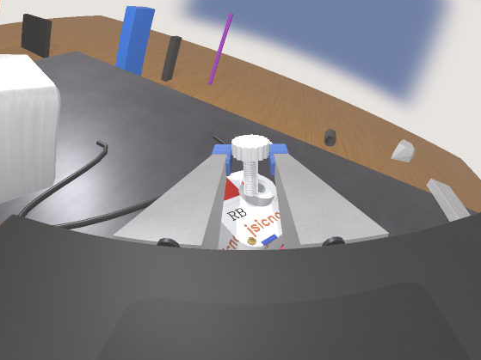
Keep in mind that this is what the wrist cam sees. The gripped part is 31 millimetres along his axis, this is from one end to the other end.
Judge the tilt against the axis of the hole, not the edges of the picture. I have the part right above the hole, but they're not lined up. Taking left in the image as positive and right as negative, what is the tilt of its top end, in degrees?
20.6°

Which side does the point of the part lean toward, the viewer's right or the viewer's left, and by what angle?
The viewer's right, 20.6°

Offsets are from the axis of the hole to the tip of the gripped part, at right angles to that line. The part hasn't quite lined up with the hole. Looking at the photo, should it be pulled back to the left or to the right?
It should be pulled back to the right.

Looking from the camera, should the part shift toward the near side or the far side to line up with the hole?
Far side

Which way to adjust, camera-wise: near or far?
Far.

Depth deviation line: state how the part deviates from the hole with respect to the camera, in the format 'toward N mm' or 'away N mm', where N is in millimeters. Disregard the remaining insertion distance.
toward 13.7 mm
